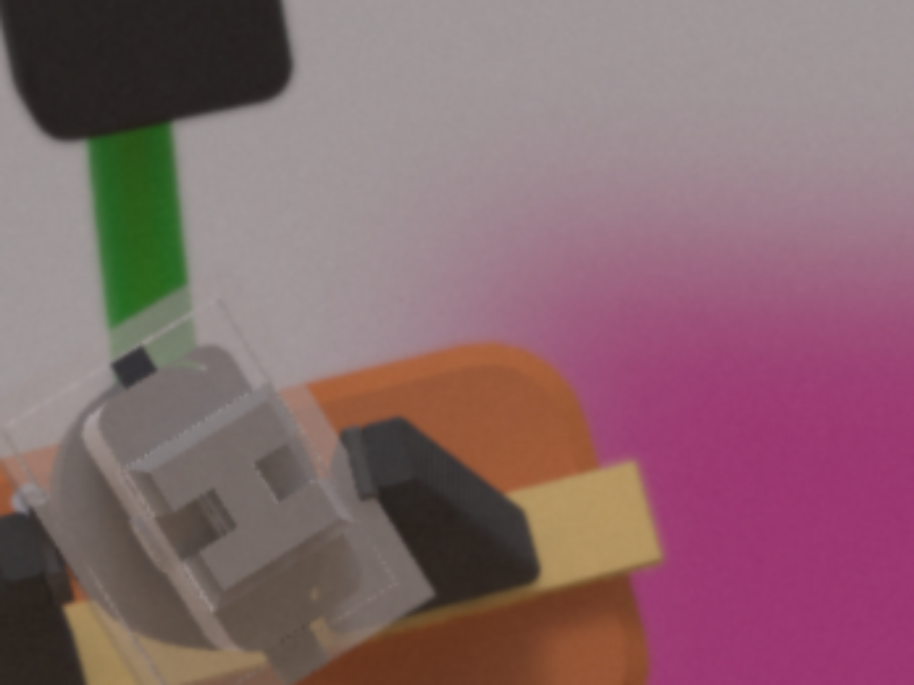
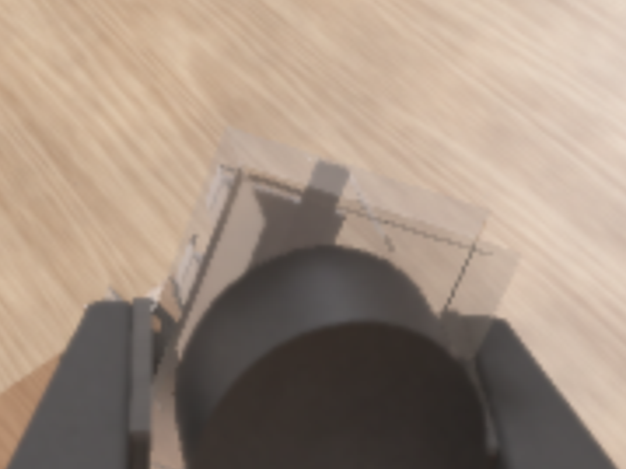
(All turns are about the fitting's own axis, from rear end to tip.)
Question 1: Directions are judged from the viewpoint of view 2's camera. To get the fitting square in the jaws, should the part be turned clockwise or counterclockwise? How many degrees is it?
17° counterclockwise
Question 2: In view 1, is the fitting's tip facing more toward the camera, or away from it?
toward
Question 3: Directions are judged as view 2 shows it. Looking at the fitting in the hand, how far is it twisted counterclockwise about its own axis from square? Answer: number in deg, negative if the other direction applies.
-17
